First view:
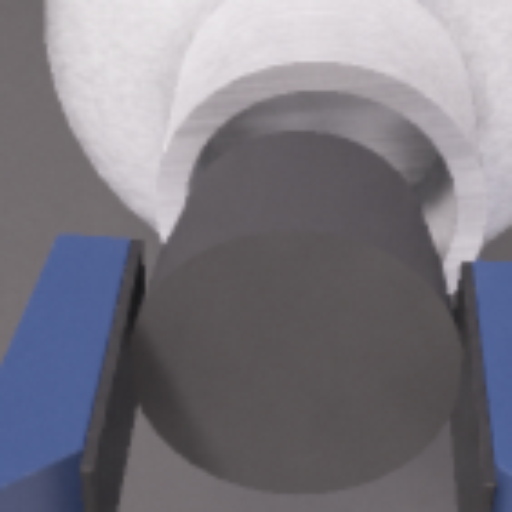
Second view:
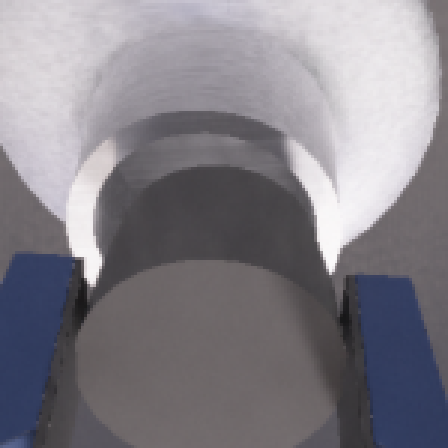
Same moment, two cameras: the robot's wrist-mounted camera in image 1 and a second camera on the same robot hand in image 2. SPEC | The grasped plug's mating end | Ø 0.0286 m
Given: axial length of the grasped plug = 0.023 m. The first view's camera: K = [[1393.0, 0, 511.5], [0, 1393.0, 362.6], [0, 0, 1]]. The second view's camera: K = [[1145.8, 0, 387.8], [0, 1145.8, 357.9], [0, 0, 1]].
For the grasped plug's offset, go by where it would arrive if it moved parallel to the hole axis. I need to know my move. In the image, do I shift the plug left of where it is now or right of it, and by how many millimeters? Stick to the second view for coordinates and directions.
Left of it, 1.8 mm
